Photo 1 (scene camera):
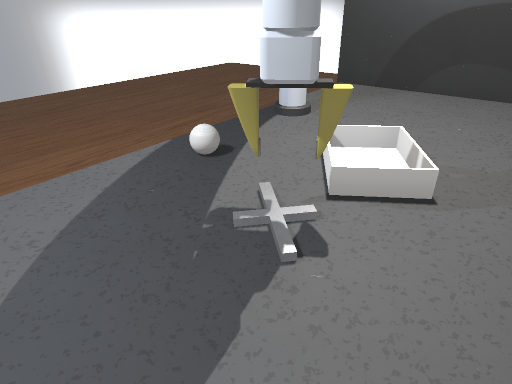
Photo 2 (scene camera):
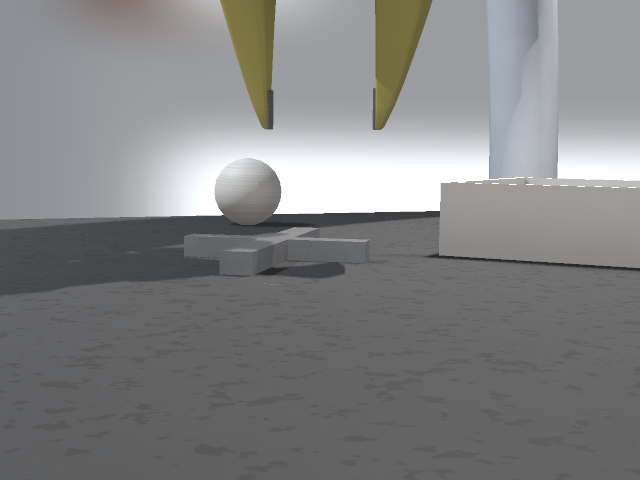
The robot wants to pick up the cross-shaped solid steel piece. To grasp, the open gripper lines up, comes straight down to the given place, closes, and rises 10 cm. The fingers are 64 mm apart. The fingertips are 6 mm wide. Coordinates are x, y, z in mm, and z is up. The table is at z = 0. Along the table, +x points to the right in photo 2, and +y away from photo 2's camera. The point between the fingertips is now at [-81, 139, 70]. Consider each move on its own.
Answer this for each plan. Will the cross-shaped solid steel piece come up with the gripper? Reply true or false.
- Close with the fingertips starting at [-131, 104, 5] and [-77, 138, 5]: true
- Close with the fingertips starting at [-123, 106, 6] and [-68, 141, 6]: true
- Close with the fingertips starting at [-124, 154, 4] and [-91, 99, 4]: true
